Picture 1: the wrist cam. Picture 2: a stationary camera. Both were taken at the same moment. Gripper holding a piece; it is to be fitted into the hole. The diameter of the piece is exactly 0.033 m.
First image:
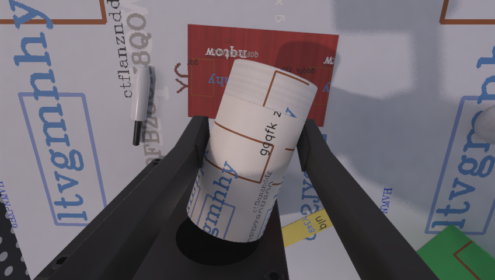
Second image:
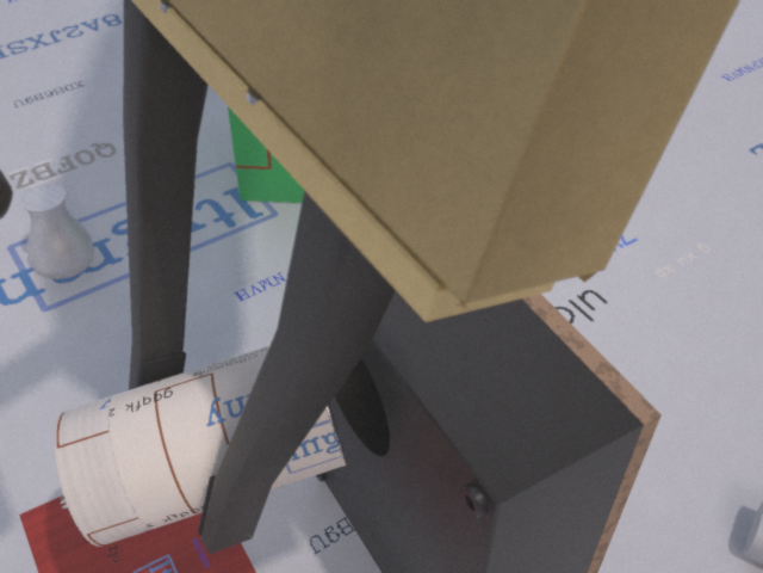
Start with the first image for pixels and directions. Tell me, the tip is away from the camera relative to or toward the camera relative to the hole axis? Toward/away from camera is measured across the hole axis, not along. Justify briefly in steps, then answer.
The first image: tip at [225, 218], hole at [218, 232]
The second image: tip at [326, 398], hole at [353, 390]
Let g be the gap along the axis, d the offset away from the first image's camera, and s the offset to the right in the first image
s ≈ 2.6 mm
In the first image it looks 5.7 mm out along the axis: 0.78 g + 0.63 d - 0.01 s = 5.7
In the second image it looks -0.9 mm across the axis (down is positive): 0.64 d - 0.77 s = -0.9
Solving: g = 6.0 mm, d = 1.7 mm
Answer: Away
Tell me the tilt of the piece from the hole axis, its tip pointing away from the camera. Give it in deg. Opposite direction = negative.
-9
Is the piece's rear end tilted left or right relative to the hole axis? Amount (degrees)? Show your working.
Tip at [225, 218]
50 mm back along its center line: [266, 102]
If it were straight, that would be at [230, 97]
The difference has a component of 37.2 px right
At about 2.71 px/mm, that's 37.2 / 2.71 = 13.7 mm
Its rear end leans asin(13.7 / 50) = 16° that way, so its tip points left
Answer: Right, 16 degrees
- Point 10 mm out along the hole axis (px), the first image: [219, 212]
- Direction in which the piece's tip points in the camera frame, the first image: [-0.32, 0.94, 0.14]
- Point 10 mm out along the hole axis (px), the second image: [316, 407]
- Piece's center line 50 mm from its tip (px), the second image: [127, 463]
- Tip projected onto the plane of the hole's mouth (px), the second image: [348, 388]
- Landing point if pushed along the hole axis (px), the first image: [225, 230]
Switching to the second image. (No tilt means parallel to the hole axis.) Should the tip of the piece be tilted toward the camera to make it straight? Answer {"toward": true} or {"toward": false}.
{"toward": false}
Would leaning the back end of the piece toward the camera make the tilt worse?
No
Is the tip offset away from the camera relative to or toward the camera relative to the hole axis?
Away
